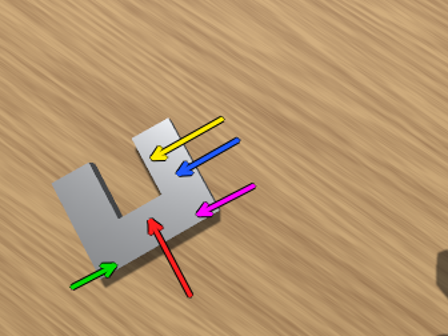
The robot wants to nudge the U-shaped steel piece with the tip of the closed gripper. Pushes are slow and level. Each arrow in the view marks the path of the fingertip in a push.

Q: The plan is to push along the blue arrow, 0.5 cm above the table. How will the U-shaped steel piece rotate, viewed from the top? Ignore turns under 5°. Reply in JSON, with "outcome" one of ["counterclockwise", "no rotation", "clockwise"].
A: {"outcome": "no rotation"}
